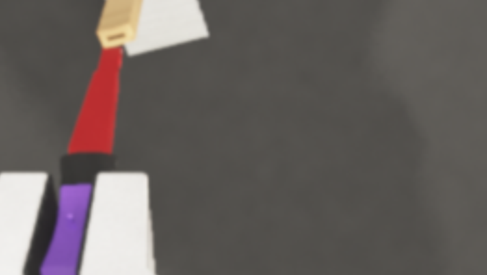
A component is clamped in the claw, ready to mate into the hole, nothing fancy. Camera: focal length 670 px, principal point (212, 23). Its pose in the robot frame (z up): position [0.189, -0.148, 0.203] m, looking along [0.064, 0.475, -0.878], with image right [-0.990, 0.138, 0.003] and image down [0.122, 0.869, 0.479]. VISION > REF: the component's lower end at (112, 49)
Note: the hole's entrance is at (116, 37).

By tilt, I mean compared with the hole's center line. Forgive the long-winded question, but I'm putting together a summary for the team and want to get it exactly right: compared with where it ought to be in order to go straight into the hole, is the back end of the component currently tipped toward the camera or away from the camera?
Away
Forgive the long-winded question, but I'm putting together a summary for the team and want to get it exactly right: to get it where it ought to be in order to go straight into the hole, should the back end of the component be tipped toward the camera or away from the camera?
Toward
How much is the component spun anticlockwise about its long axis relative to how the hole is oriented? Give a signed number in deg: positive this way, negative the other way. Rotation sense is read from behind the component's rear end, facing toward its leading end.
-16
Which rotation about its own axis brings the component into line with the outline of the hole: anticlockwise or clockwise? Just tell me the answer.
Anticlockwise
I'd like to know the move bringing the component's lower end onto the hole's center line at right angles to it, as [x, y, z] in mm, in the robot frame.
[-0.6, -1.4, 0.0]
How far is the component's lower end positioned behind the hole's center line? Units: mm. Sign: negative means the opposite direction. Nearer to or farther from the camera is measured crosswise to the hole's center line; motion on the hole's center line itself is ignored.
1.5
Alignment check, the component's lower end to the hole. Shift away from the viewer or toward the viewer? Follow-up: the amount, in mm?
Toward, 1.5 mm
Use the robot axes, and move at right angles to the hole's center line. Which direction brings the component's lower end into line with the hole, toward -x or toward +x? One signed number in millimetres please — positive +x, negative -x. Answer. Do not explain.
-0.6
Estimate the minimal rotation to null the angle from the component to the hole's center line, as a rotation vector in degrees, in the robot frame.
[2, 0, 0]
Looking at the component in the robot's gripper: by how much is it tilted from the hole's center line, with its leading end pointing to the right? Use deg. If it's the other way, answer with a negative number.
-1
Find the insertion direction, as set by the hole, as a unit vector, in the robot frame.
[0.00, 0.00, -1.00]
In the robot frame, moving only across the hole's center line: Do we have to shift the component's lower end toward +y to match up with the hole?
No
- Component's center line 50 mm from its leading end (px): (83, 183)
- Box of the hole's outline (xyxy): [105, 32, 126, 41]
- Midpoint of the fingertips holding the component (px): (79, 213)
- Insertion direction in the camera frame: [0.00, -0.48, 0.88]
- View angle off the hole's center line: 31°
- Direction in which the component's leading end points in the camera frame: [-0.01, -0.51, 0.86]
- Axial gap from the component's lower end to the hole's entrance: 4.0 mm
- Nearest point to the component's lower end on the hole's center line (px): (114, 44)
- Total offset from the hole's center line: 1.5 mm
